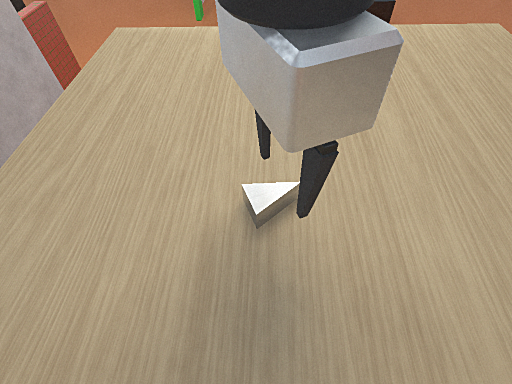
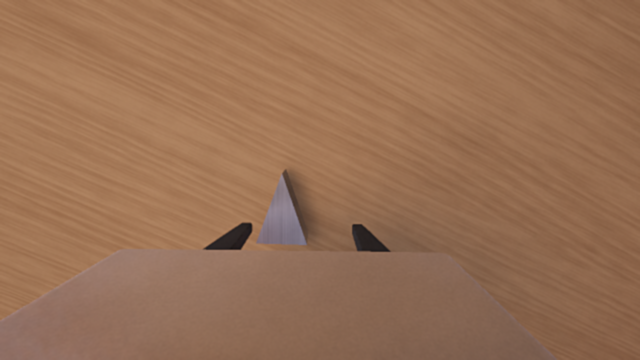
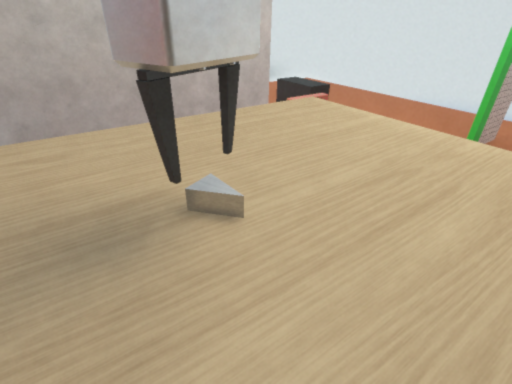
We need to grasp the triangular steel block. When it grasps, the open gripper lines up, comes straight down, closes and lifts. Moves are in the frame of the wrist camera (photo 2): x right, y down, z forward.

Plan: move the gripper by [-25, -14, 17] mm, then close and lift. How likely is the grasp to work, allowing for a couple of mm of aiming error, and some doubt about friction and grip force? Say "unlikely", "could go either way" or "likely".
unlikely
